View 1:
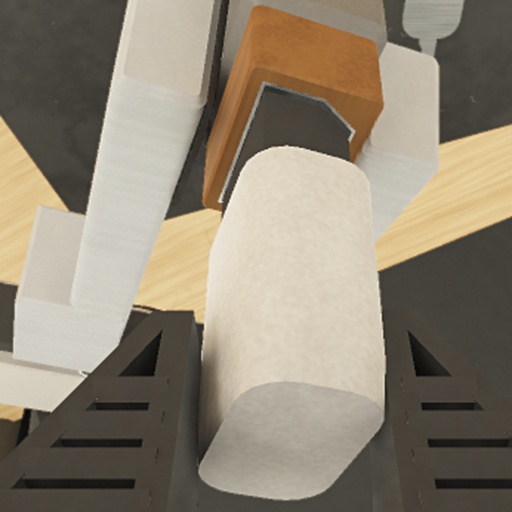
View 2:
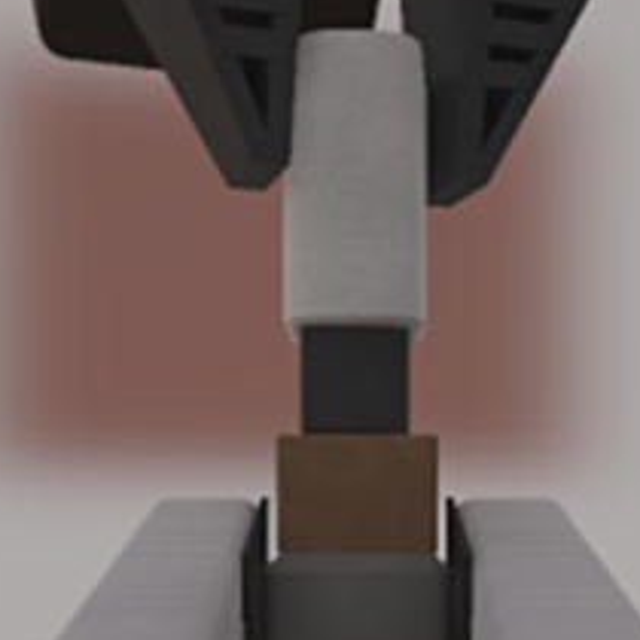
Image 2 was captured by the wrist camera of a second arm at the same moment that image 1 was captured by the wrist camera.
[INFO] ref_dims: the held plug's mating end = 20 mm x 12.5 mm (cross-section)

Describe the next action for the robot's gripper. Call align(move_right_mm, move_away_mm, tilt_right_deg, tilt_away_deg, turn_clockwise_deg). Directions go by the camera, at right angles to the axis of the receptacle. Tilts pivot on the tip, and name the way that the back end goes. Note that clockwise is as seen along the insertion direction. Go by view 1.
align(0.2, 0.0, 0, 0, 0)
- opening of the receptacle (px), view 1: (287,159)
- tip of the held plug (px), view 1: (286,161)
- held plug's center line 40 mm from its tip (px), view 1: (286,410)
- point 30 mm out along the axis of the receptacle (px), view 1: (287,333)
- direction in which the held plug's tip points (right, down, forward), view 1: [0.00, -0.81, 0.59]
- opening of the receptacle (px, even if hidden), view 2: (357,441)
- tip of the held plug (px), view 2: (355,437)
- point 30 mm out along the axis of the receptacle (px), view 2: (357,193)
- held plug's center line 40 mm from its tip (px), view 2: (355,106)
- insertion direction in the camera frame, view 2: [0.00, 1.00, -0.01]
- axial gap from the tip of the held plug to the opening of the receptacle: 0 mm
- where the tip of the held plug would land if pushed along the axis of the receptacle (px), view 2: (355,441)
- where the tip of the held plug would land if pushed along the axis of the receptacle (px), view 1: (286,159)
